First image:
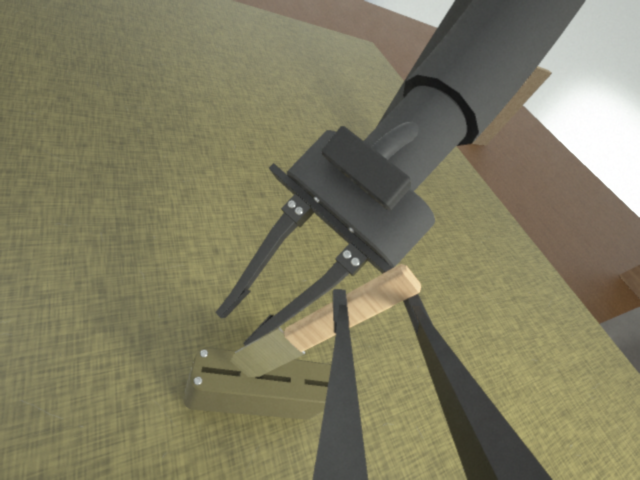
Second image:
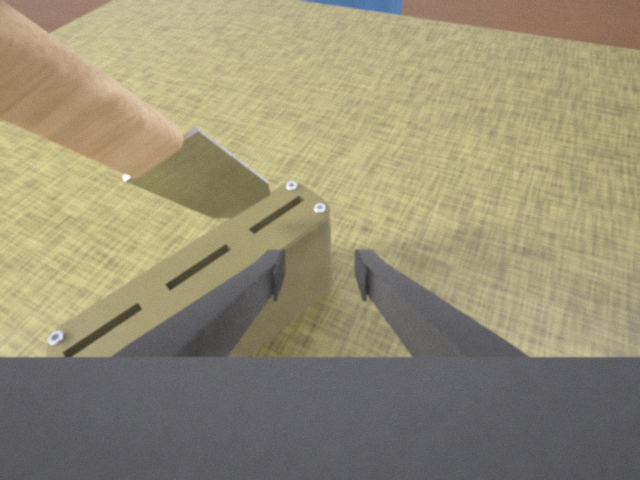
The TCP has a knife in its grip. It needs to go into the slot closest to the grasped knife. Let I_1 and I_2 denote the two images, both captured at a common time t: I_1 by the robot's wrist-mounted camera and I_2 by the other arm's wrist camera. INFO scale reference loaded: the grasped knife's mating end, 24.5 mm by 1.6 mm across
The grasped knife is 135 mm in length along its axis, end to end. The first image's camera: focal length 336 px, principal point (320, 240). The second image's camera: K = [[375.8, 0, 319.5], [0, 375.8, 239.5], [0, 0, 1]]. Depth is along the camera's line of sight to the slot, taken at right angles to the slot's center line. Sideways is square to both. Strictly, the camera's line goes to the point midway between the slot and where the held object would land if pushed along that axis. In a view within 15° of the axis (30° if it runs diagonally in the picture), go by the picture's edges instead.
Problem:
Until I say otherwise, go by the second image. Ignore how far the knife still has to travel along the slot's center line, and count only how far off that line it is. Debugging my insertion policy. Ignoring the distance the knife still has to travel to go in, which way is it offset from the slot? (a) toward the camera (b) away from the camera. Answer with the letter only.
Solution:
a
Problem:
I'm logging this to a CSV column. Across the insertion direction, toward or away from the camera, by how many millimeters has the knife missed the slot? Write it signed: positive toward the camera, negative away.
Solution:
4.1
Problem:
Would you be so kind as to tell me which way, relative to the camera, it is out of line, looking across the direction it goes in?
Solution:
Toward the camera
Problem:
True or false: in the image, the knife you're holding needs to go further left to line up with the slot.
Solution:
False
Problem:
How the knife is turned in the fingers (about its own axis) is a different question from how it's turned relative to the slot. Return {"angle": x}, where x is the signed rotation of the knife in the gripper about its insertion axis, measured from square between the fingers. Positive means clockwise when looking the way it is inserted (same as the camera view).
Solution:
{"angle": 11}
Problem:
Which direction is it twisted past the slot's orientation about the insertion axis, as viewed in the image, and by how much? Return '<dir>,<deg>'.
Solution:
clockwise,21
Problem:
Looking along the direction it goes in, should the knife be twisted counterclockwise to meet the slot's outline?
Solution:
Yes.
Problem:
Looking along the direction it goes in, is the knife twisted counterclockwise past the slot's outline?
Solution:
No.
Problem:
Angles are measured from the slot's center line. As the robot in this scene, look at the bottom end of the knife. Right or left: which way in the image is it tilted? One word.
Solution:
right
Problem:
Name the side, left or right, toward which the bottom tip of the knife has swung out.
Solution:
right
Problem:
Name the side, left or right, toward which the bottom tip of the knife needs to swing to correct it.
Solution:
left
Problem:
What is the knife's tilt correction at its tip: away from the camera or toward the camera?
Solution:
The tip needs 21° toward the camera.
